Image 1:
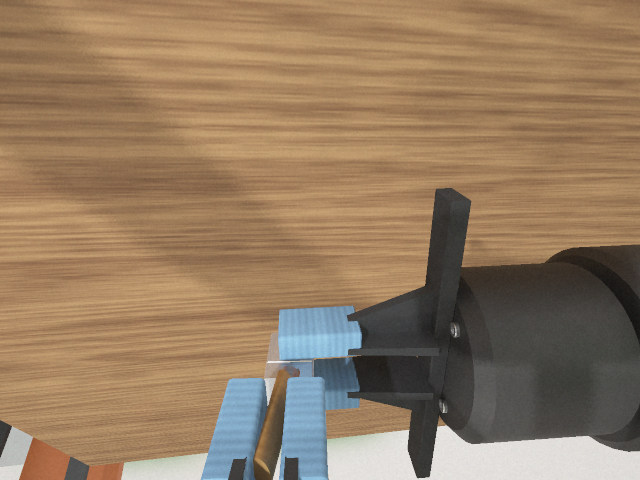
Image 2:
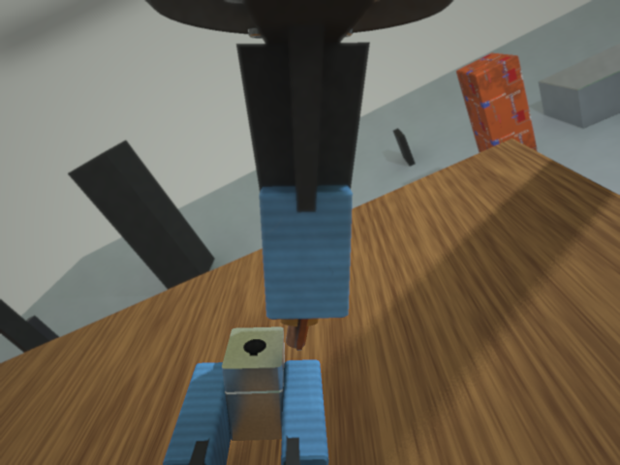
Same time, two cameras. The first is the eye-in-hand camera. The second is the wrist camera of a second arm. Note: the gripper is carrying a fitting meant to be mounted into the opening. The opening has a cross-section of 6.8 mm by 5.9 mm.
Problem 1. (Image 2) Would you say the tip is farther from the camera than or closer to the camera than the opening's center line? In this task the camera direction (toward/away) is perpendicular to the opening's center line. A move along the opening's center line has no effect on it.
Closer
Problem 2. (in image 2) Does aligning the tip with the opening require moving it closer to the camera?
No
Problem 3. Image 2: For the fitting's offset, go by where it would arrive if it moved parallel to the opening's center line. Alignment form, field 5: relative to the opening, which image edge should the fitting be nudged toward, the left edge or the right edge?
Left edge
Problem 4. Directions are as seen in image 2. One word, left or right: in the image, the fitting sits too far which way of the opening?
right
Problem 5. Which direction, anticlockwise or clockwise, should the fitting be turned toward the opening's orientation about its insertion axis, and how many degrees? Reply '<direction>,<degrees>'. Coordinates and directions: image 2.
clockwise,17
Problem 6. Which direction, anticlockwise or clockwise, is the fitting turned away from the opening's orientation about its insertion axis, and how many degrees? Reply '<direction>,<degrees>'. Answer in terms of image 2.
anticlockwise,17
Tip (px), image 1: [289, 372]
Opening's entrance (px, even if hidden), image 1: [289, 394]
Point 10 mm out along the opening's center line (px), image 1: [287, 420]
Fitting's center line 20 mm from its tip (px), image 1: [277, 415]
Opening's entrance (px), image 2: [254, 346]
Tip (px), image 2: [295, 342]
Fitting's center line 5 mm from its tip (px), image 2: [298, 325]
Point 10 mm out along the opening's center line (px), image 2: [252, 312]
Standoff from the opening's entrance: 1 mm
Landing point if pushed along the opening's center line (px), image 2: [295, 346]
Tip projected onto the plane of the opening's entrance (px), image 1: [289, 369]
